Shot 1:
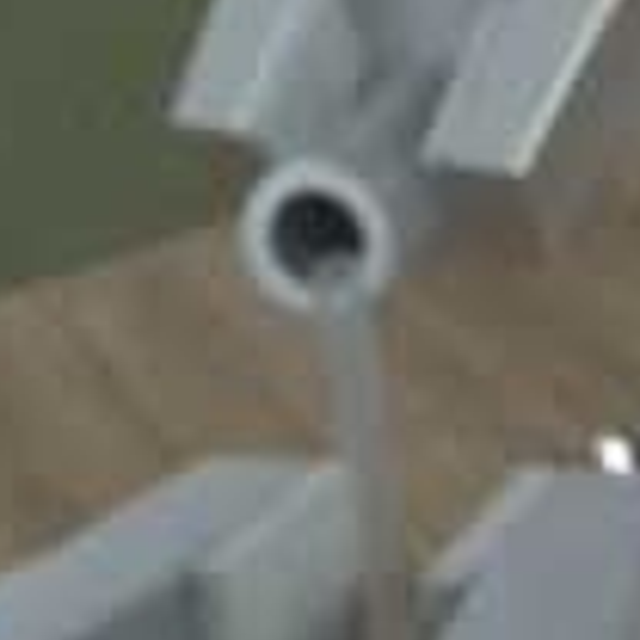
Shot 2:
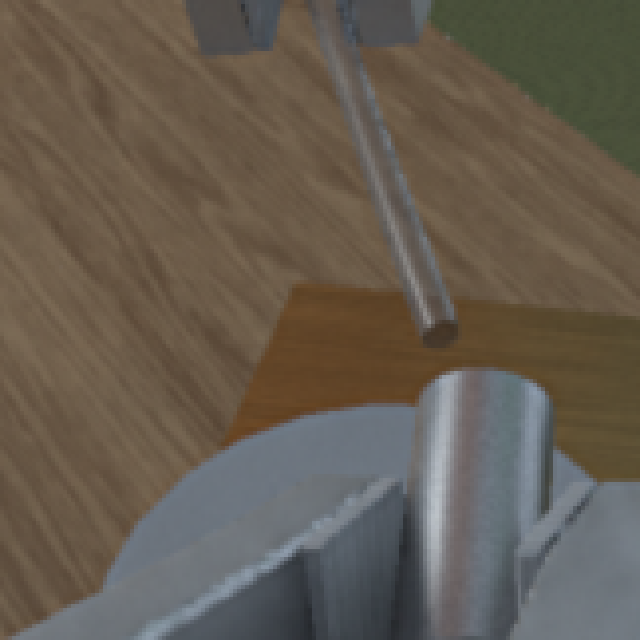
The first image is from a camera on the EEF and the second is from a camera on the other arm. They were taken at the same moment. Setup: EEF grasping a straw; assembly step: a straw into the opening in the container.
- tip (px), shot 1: (337, 276)
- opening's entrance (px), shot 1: (316, 239)
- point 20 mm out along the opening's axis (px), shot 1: (240, 312)
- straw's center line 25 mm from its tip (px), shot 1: (350, 376)
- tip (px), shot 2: (441, 335)
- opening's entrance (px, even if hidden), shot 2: (486, 414)
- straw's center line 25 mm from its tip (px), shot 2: (388, 191)
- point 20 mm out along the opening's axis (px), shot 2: (501, 275)
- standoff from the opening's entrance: 11 mm
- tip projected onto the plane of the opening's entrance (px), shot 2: (431, 414)
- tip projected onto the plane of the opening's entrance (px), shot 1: (375, 237)
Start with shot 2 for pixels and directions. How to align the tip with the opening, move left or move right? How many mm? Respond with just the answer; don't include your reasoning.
6 mm right
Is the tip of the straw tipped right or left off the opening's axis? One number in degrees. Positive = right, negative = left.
20.9
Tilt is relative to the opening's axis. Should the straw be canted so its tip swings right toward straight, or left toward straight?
Left
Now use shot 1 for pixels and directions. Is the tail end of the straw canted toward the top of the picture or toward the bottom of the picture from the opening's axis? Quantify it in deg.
0.7° down
